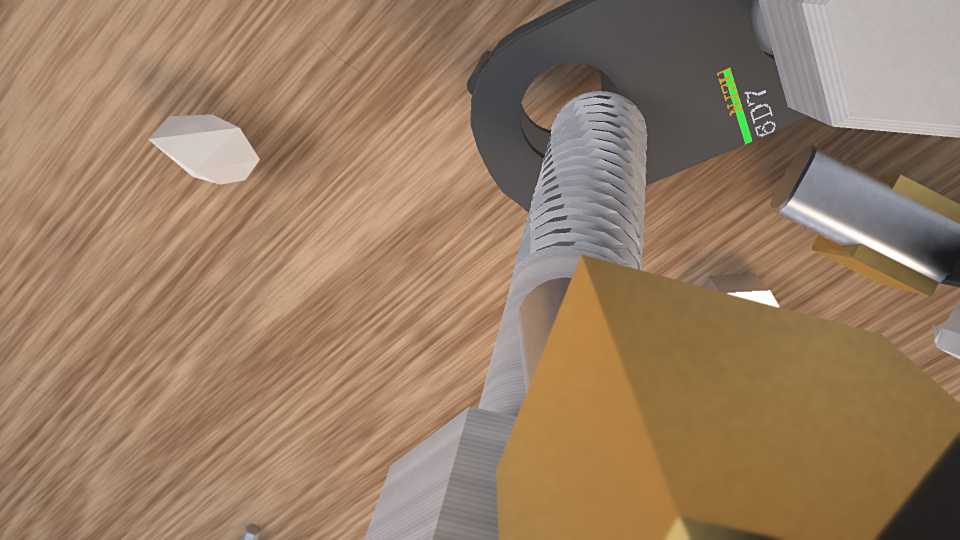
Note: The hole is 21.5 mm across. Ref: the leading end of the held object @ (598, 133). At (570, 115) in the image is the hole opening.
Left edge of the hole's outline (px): (519, 115)
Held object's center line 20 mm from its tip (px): (590, 188)
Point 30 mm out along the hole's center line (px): (584, 148)
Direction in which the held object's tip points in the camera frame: [0.22, -0.67, 0.71]
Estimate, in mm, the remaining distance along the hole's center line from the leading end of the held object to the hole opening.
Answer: Unclear from nearly end-on: about 0 to 9 mm. A side view would help.
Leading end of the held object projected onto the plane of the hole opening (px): (597, 129)
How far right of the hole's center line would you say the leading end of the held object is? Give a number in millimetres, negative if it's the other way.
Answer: 5.8
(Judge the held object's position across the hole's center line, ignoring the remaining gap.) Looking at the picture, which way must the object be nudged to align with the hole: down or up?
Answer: Up
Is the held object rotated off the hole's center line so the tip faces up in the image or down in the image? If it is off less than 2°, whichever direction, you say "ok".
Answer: Up
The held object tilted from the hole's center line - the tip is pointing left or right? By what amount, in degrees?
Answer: 9° right
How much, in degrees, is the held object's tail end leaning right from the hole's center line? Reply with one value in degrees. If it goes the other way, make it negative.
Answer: -9
